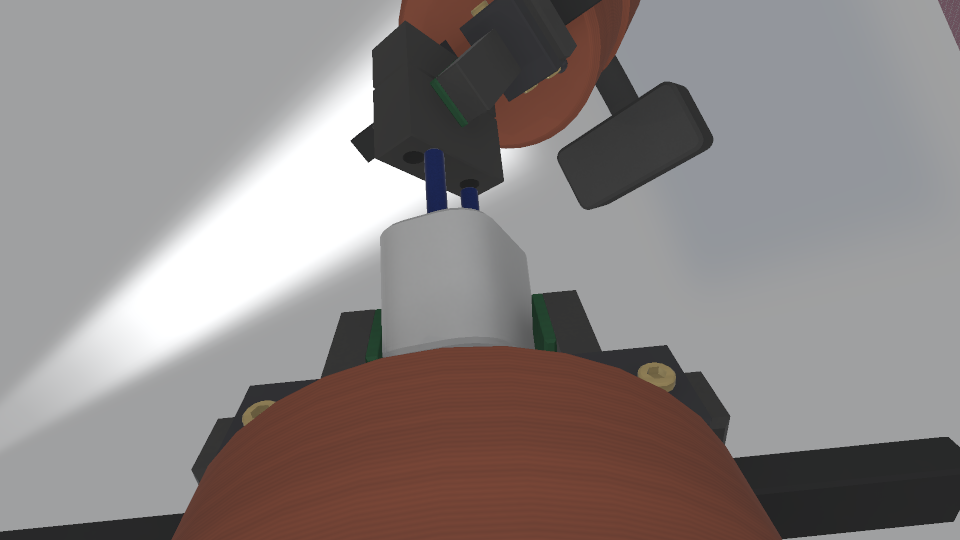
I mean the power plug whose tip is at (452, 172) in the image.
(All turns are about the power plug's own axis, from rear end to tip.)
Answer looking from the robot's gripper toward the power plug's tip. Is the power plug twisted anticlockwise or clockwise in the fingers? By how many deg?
Anticlockwise, 21°
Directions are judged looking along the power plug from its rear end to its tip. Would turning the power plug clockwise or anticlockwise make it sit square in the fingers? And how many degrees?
Clockwise, 21°
